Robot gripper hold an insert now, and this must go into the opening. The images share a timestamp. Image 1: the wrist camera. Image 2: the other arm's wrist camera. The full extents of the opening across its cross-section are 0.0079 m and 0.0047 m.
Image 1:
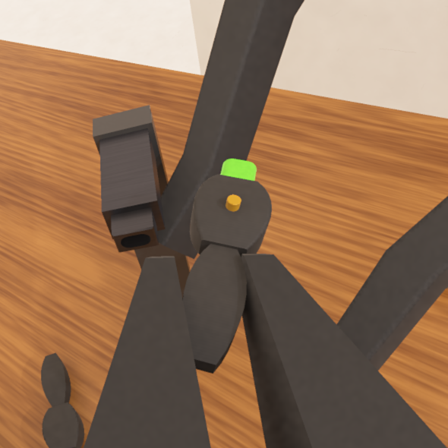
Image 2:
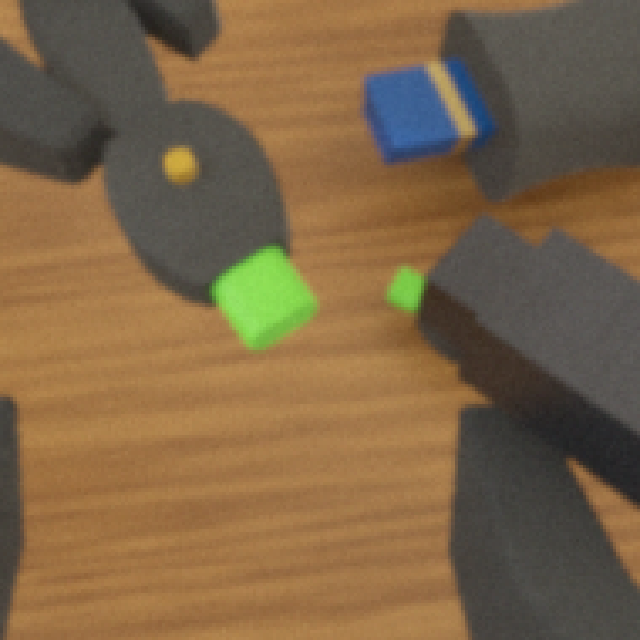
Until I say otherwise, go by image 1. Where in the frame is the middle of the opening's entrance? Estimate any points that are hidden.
(135,241)

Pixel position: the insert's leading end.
(239,166)

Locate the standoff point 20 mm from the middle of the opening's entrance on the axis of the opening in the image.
(141,306)

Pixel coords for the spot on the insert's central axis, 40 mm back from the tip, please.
(207,325)

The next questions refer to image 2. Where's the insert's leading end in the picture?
(284,326)

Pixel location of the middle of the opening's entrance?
(447,262)

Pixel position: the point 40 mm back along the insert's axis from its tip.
(74,24)

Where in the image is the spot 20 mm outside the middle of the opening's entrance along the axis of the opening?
(299,162)

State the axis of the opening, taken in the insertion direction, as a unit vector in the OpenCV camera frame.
[0.73, 0.50, -0.46]

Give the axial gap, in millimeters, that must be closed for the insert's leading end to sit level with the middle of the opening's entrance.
1.7 mm

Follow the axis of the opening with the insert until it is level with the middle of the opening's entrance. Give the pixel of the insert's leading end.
(299,338)

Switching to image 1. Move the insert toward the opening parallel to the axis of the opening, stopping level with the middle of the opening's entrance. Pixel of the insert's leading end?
(238,161)

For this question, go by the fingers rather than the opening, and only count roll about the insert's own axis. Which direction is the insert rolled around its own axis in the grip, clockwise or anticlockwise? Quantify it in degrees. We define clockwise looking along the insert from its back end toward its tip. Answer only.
anticlockwise, 1°

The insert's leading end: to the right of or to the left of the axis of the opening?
right

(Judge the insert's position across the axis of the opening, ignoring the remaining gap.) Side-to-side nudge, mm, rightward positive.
-26.8 mm

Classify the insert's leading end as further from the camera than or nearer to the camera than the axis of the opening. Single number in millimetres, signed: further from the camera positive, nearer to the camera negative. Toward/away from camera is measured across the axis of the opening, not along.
-20.9

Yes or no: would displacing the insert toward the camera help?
No

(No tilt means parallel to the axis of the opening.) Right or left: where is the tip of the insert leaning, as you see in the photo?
right

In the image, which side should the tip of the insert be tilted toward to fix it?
Left

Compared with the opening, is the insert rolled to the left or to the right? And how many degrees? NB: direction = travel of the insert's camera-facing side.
right, 14°

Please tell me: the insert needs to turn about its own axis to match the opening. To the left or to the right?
left

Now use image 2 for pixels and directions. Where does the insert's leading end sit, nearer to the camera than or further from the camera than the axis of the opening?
nearer

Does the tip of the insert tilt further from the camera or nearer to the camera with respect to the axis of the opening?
nearer

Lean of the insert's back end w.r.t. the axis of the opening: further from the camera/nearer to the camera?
further
